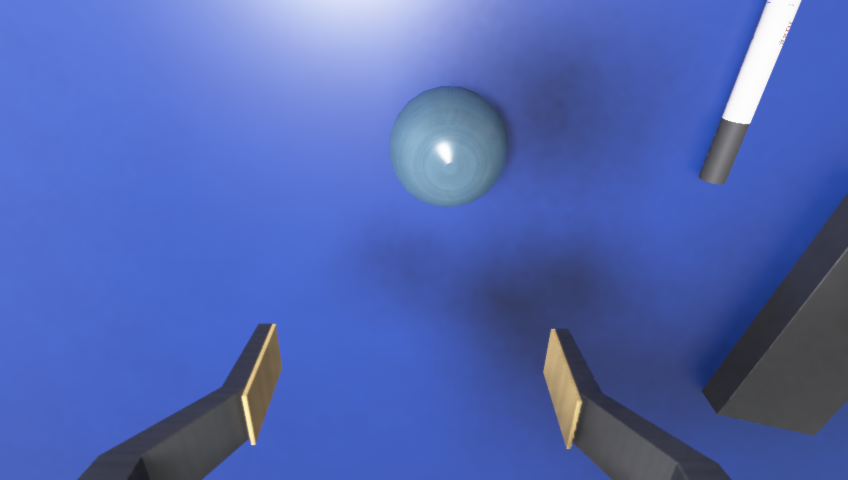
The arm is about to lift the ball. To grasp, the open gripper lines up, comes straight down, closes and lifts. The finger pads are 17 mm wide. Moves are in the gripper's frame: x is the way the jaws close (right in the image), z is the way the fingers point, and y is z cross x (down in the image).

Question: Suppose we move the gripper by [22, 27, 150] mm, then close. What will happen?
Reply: A finger catches its edge, and pushes it aside.
